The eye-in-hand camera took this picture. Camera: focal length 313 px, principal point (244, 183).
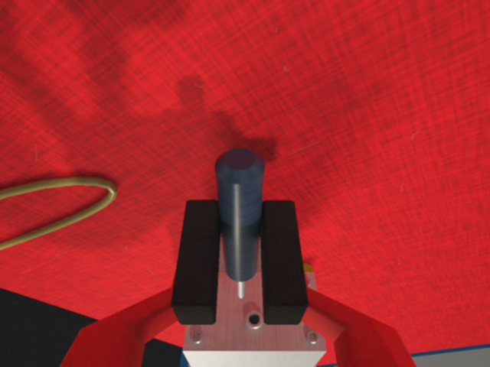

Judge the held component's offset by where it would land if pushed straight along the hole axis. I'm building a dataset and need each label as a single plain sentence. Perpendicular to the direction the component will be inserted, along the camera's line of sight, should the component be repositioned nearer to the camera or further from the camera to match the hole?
It should be repositioned further from the camera.
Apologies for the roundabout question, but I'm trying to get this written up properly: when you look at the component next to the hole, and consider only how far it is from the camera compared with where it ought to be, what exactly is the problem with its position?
It's too close to the camera
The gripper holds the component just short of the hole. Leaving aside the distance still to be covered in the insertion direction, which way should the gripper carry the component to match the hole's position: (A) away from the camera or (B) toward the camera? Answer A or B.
A
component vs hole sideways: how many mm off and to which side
6 mm, left
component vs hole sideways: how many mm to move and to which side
6 mm, right
